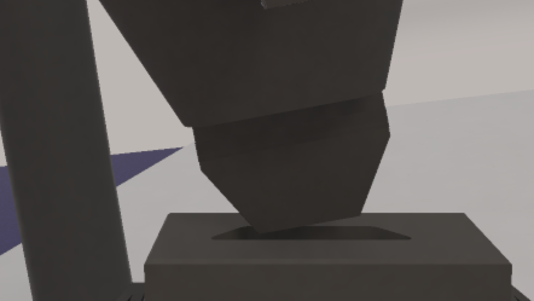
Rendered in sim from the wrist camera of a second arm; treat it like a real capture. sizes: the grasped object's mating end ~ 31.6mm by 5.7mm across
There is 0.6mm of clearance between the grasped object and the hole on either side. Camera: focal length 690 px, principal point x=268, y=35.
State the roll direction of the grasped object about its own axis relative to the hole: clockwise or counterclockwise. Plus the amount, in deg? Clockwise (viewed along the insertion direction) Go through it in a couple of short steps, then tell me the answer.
Across its tip, its midline runs from x=260, y=230 to x=357, y=213
Matched to the hole, that would run from x=260, y=231 to x=357, y=212
So it's rolled about 2° clockwise
Answer: Clockwise, 2°
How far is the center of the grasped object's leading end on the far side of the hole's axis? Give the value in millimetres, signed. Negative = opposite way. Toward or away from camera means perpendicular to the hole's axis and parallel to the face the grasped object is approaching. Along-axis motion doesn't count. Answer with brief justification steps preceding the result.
Tip at x=308, y=222, hole at x=310, y=232
Gap along the axis ≈ 1.8 mm
Pushed straight in, it lands at x=308, y=232
Its miss has a component of 0.3 px away from the camera
Scale that way ≈ 1.98 px/mm
Offset = 0.3 / 1.98 = 0.2 mm
Answer: 0.2
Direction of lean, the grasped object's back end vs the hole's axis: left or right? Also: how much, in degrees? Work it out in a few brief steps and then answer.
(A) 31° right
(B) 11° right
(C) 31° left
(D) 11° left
Tip at x=308, y=222
30 mm back along its center line: x=275, y=46
If it were straight, that would be at x=309, y=43
The difference has a component of 34.3 px left
At about 6.03 px/mm, that's 34.3 / 6.03 = 5.7 mm
Its back end leans asin(5.7 / 30) = 11° that way, so its tip points right
Answer: D
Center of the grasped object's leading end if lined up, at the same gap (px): x=310, y=222
